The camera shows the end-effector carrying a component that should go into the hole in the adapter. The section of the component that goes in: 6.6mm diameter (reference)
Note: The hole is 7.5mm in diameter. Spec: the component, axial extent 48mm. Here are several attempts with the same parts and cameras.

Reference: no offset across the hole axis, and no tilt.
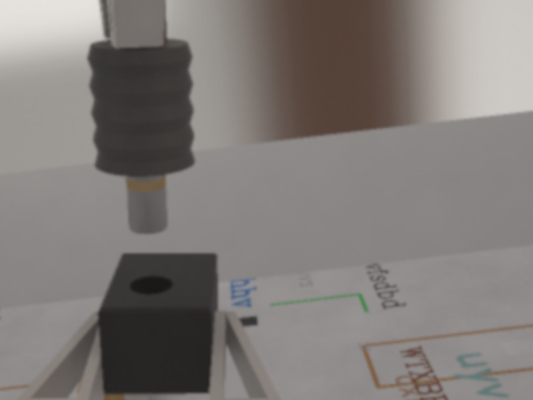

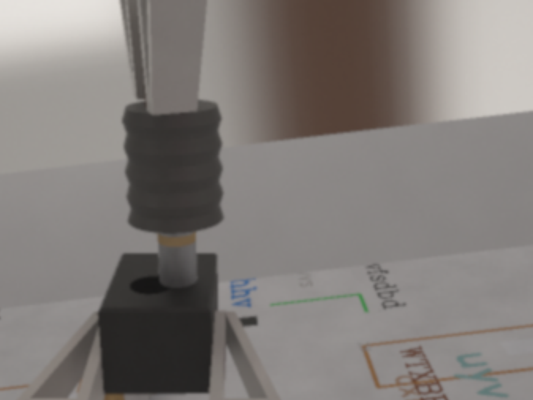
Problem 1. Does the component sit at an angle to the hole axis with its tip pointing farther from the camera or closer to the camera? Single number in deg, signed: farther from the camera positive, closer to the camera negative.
-2
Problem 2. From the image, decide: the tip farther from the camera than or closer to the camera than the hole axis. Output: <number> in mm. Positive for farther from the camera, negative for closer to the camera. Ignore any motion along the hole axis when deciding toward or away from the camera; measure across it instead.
1
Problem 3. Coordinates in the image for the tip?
(178, 280)
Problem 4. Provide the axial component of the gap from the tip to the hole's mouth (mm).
0 mm

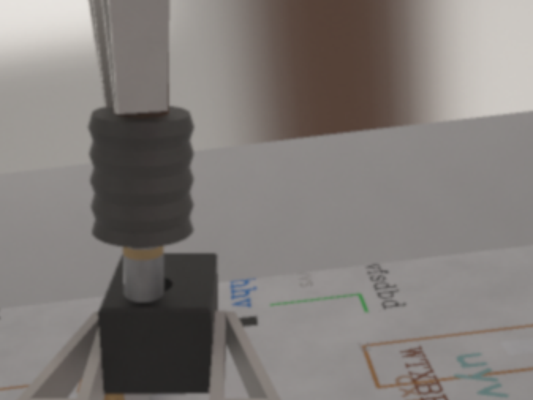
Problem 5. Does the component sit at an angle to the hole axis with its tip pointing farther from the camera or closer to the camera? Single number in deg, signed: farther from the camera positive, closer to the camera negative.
-1
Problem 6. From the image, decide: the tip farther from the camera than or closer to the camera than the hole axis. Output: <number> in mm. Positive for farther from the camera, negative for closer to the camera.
-5
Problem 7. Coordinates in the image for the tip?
(143, 294)
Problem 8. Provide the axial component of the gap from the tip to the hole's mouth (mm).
1 mm

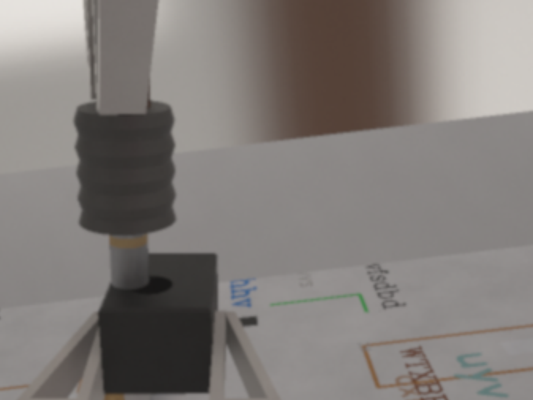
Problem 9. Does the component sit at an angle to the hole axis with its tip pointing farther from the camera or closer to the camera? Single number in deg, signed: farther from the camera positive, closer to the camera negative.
-2
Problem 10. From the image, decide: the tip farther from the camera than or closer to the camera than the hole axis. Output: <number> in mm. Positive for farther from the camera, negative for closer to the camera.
1
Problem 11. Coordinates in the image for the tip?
(130, 282)
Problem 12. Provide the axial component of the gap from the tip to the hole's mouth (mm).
0 mm

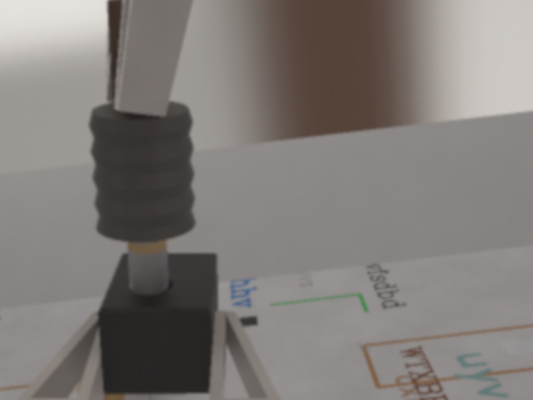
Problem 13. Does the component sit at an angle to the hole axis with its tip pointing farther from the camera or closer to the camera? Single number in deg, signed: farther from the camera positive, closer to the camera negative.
0
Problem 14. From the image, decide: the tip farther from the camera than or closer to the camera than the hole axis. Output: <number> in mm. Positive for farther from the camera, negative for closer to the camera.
-2
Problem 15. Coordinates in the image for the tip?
(149, 287)
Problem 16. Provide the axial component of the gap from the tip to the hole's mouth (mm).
1 mm

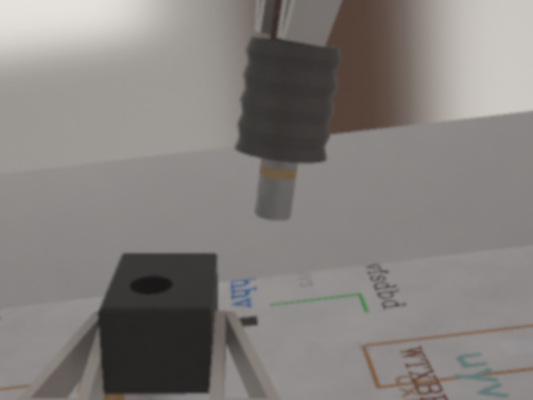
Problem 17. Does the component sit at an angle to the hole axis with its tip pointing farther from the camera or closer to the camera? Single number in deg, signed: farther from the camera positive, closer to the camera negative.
-5
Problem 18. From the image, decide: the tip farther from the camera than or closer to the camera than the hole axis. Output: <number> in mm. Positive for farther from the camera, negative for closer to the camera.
7
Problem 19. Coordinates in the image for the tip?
(272, 215)
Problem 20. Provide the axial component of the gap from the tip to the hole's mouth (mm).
10 mm

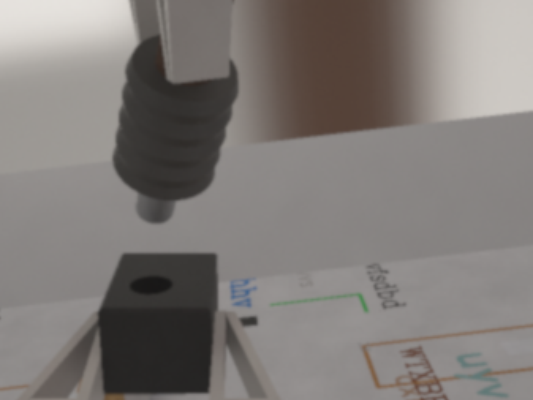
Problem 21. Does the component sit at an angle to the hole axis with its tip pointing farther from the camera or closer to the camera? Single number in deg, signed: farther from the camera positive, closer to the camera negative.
29
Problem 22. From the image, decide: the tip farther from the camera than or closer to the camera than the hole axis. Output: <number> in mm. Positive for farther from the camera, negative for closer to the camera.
1
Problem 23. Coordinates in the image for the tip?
(154, 209)
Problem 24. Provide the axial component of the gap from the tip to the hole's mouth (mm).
13 mm

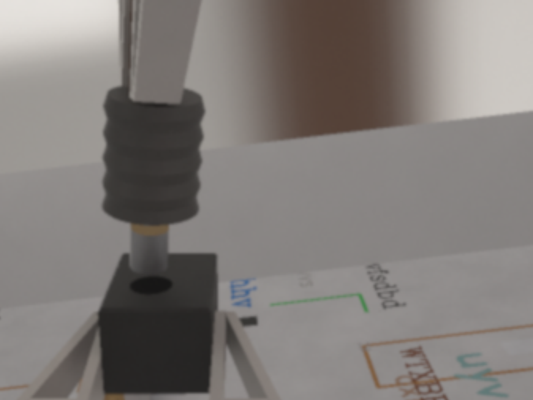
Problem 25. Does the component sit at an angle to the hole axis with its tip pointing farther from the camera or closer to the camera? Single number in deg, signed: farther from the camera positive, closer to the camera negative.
3
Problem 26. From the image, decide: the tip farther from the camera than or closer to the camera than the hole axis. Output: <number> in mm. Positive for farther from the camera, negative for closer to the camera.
2
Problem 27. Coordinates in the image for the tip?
(148, 266)
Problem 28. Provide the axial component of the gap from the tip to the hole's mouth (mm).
3 mm
